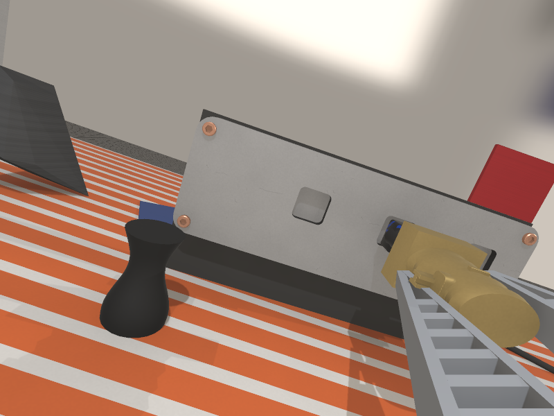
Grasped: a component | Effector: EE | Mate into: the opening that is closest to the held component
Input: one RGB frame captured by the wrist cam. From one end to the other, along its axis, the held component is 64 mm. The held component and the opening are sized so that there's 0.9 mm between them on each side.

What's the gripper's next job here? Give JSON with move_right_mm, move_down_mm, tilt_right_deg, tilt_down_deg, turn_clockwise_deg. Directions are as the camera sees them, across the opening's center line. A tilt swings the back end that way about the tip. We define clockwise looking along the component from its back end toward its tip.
{"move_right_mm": 0.1, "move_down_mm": 0.2, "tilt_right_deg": 0, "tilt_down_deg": 0, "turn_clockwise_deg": 0}
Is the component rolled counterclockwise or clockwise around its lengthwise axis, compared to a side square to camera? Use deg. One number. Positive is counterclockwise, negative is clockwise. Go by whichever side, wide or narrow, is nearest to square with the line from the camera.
21
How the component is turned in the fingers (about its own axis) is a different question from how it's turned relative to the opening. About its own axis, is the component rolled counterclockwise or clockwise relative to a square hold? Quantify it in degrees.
19 degrees clockwise
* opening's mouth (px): (396, 234)
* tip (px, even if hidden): (398, 235)
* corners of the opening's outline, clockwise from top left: (387, 214), (417, 224), (404, 253), (374, 243)
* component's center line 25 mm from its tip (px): (424, 258)
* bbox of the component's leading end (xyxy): [380, 219, 416, 251]
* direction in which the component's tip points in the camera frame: [-0.01, -0.24, 0.97]
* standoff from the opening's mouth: 2.5 mm
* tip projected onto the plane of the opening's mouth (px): (395, 233)
